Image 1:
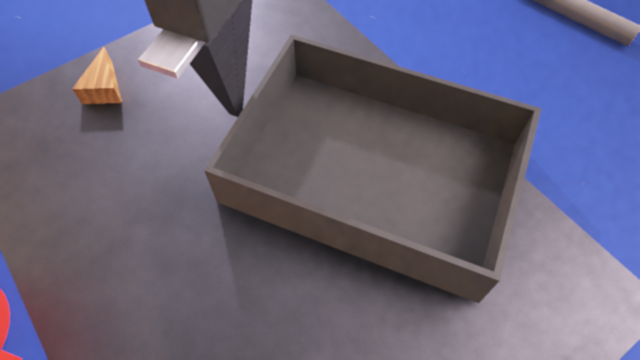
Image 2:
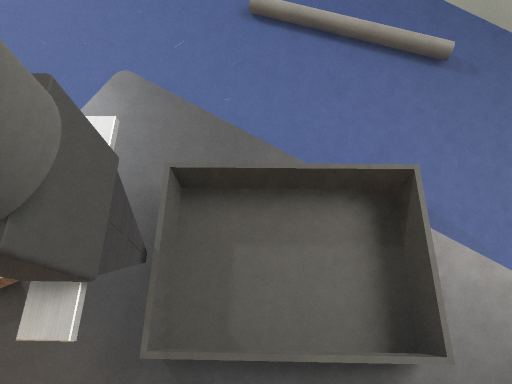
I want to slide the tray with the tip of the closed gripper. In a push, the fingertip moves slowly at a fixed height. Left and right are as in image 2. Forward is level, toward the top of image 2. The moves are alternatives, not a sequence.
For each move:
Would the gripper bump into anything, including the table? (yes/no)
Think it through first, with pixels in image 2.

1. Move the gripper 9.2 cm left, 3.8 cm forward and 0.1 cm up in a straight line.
Path of the gripper's tip: (142, 257) to (32, 210)
Height above the table: 1.5 cm to 1.6 cm
Nothing is in the way.
Answer: no

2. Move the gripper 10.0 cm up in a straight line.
Path of the gripper's tip: (142, 257) to (75, 216)
Height above the table: 1.5 cm to 11.5 cm
Nothing is in the way.
Answer: no

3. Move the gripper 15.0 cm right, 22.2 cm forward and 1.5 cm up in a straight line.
Path of the gripper's tip: (142, 257) to (324, 19)
Height above the table: 1.5 cm to 3.0 cm
After 1.9 cm, a finger hits the tray at (156, 226).
Answer: yes
